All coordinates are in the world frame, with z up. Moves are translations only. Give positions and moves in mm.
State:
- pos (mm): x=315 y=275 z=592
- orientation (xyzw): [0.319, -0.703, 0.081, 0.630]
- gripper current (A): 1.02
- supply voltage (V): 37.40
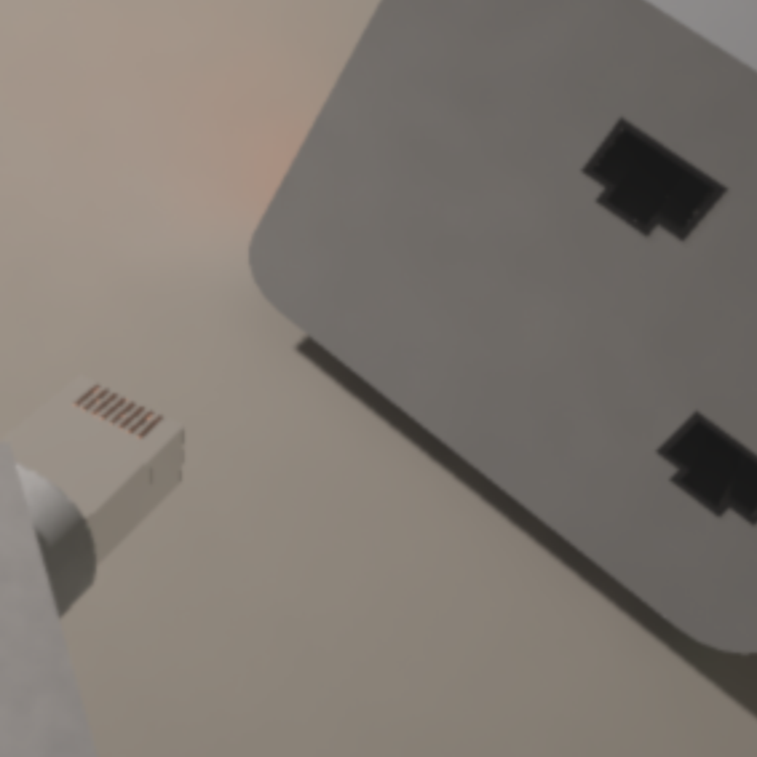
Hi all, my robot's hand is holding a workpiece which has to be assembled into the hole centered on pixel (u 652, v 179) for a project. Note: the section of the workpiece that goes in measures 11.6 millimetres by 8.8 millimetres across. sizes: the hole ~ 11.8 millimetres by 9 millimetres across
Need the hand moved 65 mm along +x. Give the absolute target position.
x=380 y=275 z=592
